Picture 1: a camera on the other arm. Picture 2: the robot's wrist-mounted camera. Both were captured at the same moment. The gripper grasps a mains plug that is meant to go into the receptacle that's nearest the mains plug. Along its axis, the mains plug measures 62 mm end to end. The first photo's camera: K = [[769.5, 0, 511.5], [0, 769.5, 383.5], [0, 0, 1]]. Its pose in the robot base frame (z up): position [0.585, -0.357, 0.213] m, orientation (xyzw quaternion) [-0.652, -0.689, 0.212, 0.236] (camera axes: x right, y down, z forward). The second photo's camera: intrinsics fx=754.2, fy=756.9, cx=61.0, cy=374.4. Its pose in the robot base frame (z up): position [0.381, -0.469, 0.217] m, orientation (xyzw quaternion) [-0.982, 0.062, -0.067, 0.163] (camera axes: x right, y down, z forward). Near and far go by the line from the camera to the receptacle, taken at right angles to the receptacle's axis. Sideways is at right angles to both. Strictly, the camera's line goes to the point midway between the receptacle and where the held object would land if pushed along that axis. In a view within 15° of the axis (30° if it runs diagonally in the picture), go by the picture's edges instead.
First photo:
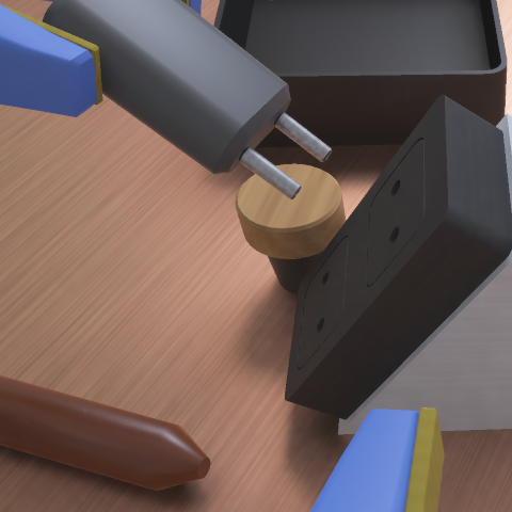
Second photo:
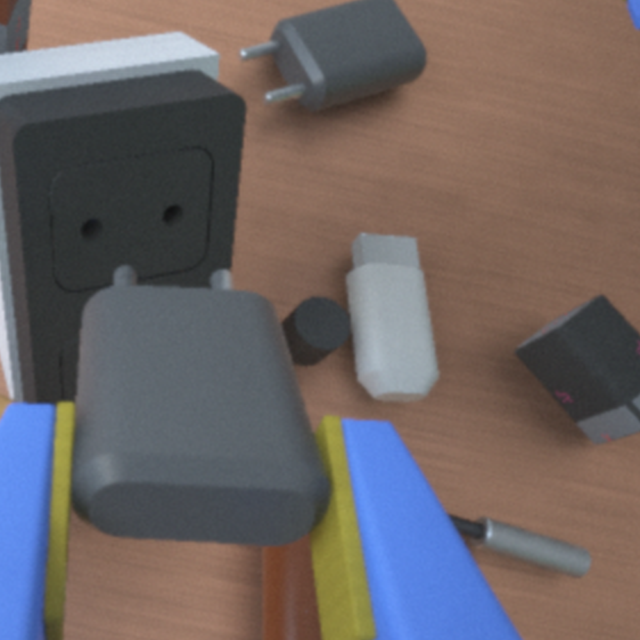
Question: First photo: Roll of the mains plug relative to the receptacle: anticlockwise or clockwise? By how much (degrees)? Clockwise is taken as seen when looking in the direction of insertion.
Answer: Clockwise, 4 degrees

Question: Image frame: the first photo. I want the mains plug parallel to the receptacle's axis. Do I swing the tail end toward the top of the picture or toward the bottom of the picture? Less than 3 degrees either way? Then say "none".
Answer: Down

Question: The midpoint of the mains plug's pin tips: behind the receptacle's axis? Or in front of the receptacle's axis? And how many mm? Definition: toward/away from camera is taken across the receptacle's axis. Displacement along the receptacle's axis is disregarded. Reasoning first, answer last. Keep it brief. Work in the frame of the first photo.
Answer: The first photo: leading end at (313, 174), receptacle at (394, 211)
The second photo: leading end at (173, 276), receptacle at (133, 222)
Let g be the gap along the axis, d the offset away from the first photo's camera, and s the offset downward in the first photo
s ≈ 0.8 mm
In the first photo it looks 22.2 mm out along the axis: 0.95 g + 0.32 d = 22.2
In the second photo it looks -0.6 mm across the axis (right is positive): -1.0 d + 0.03 s = -0.6
Solving: g = 23.2 mm, d = 0.6 mm
Final answer: Behind, 0.6 mm

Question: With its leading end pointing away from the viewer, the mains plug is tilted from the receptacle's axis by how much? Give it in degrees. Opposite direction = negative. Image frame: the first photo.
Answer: -16
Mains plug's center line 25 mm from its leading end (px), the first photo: (226, 108)
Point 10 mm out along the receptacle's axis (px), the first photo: (361, 195)
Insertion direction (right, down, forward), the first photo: [0.79, 0.32, 0.52]
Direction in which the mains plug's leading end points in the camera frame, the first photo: [0.77, 0.56, 0.30]
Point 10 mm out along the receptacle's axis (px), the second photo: (149, 242)
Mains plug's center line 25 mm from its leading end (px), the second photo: (181, 349)
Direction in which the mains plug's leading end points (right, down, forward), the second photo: [0.06, -0.61, 0.79]
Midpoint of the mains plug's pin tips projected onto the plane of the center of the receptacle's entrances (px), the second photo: (132, 226)
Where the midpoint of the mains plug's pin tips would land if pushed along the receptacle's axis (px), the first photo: (392, 214)
